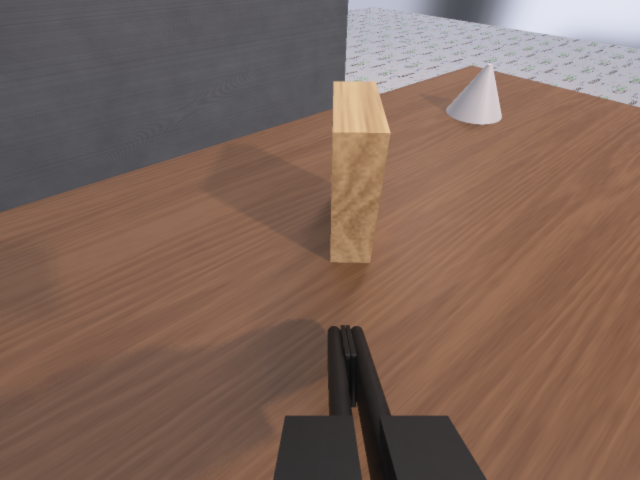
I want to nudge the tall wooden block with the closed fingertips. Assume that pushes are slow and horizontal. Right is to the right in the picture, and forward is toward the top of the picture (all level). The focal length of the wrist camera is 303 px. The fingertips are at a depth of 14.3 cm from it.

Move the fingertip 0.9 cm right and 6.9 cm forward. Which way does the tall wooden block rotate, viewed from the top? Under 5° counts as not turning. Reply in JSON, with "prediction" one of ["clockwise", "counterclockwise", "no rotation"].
{"prediction": "no rotation"}
